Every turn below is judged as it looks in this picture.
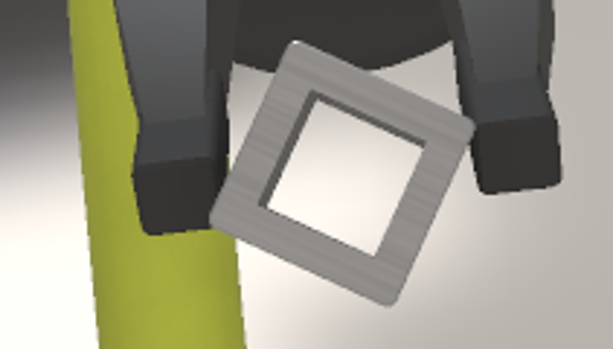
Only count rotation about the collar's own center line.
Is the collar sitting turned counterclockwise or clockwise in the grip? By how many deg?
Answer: clockwise, 32 degrees
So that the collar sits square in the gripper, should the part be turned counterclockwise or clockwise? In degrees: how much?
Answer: counterclockwise, 32 degrees
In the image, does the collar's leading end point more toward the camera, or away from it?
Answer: toward
